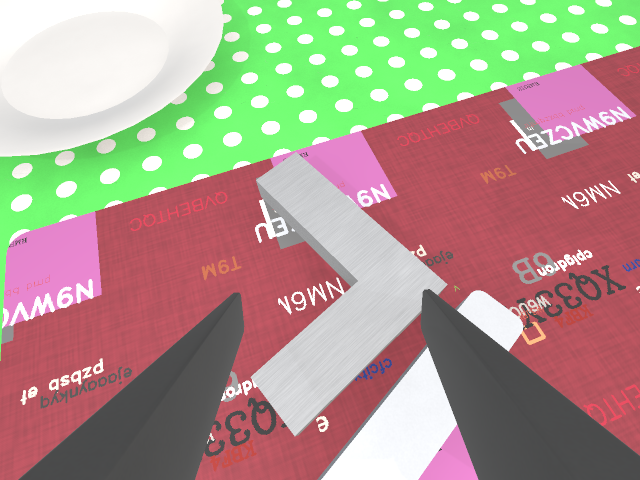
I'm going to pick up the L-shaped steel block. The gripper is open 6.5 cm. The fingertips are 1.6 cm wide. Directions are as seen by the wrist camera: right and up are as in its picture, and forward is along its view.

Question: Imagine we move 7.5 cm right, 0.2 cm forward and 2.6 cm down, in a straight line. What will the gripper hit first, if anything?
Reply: The hammer

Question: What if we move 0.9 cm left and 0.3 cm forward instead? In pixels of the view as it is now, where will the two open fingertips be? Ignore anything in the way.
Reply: (219, 309) and (393, 306)

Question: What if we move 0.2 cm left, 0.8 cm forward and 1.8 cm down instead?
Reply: (243, 351) and (411, 349)

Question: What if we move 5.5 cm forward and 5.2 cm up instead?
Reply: (265, 190) and (391, 187)
